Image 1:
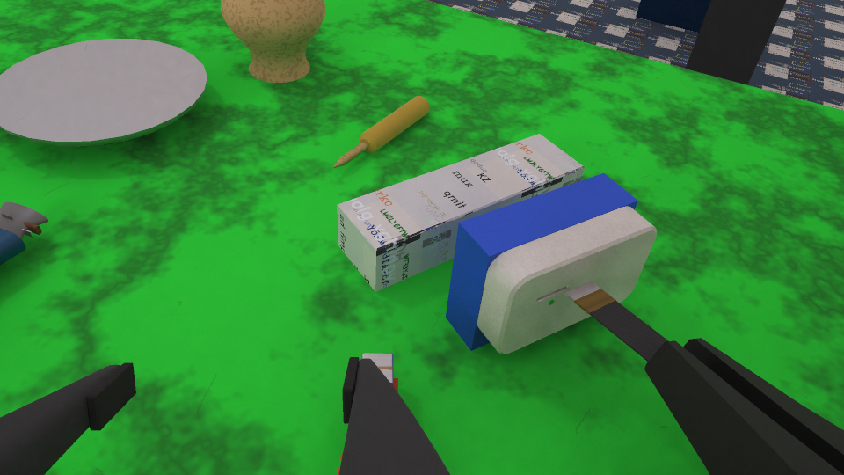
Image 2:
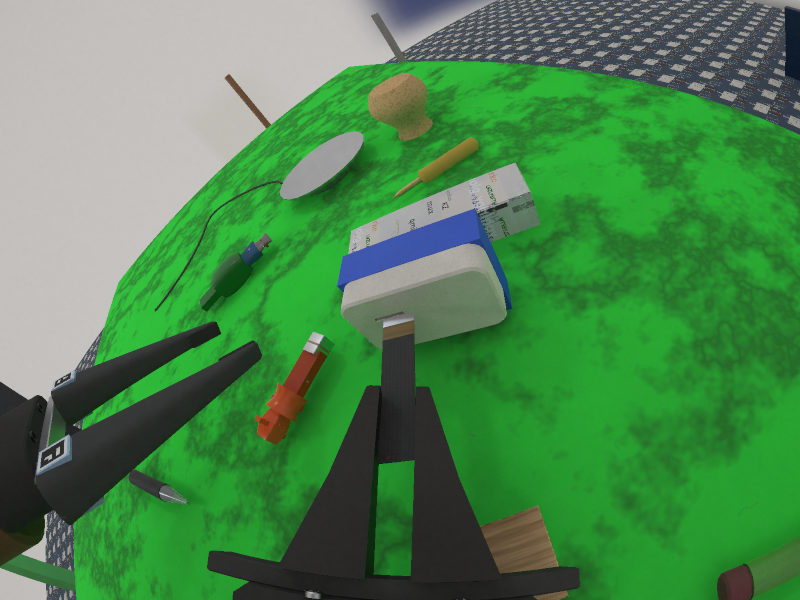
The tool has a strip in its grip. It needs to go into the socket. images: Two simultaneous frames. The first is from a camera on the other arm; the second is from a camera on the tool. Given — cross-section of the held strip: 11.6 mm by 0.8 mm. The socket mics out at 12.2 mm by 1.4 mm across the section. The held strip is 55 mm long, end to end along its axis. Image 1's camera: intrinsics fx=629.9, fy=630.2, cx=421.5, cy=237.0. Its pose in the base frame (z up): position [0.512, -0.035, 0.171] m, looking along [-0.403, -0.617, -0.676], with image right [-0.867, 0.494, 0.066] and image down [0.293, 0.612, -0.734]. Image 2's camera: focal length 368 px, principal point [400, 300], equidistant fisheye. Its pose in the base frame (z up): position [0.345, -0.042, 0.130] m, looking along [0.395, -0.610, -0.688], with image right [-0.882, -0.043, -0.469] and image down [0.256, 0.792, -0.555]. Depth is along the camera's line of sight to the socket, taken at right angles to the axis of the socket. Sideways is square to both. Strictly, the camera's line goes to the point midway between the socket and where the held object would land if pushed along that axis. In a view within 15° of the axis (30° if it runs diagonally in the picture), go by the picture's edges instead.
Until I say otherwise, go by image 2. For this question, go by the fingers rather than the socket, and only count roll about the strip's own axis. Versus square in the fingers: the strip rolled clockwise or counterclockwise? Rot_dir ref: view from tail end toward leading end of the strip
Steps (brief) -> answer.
Across its leading end, its midline runs from [383, 319] to [413, 312]
Square in the fingers, that would run from [382, 316] to [414, 315]
So it's rolled about 20° counterclockwise
Answer: counterclockwise

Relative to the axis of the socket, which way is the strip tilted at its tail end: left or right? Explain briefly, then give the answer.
Leading end at [398, 316]
50 mm back along its center line: [397, 447]
If it were straight, that would be at [391, 452]
The difference has a component of 4.7 px right
At about 3.44 px/mm, that's 4.7 / 3.44 = 1.4 mm
Its tail end leans asin(1.4 / 50) = 2° that way, so its leading end points left
Answer: right

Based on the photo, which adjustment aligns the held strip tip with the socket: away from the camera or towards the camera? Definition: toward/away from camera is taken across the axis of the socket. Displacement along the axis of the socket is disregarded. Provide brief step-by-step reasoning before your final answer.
Image 2: leading end at [398, 316], socket at [389, 316]
Image 1: leading end at [577, 287], socket at [553, 293]
Let g be the gap along the axis, d the offset away from image 2's camera, and s the offset to the right in image 2
s ≈ 3.5 mm
In image 2 it looks -0.5 mm out along the axis: 0.82 g + 0.57 d - 0.01 s = -0.5
In image 1 it looks 6.6 mm across the axis (right is positive): -0.93 d + 0.37 s = 6.6
Solving: g = 3.4 mm, d = -5.7 mm
Answer: away

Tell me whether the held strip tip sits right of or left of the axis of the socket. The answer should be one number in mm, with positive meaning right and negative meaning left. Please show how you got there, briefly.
Leading end at [398, 316], socket at [389, 316]
Gap along the axis ≈ 3.4 mm
Pushed straight in, it lands at [398, 308]
Its miss has a component of 9.3 px right
Scale that way ≈ 2.67 px/mm
Offset = 9.3 / 2.67 = 3.5 mm
Answer: 3.5

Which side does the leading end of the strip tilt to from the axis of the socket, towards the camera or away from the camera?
away

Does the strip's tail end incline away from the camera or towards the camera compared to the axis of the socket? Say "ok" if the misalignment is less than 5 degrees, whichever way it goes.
towards

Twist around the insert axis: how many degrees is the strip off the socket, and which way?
6°, clockwise

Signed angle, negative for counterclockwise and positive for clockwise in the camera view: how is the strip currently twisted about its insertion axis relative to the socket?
6°

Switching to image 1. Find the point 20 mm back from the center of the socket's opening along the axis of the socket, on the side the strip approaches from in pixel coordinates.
[597, 340]

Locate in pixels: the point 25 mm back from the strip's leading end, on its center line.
[643, 339]

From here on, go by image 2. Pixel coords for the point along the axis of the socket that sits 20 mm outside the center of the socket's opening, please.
[386, 363]

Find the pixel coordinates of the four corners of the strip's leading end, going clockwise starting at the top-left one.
[383, 319], [413, 311], [413, 312], [384, 320]

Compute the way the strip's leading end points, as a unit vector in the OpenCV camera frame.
[0.01, -0.72, 0.70]

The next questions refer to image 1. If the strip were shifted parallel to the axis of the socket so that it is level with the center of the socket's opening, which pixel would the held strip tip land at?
[570, 280]
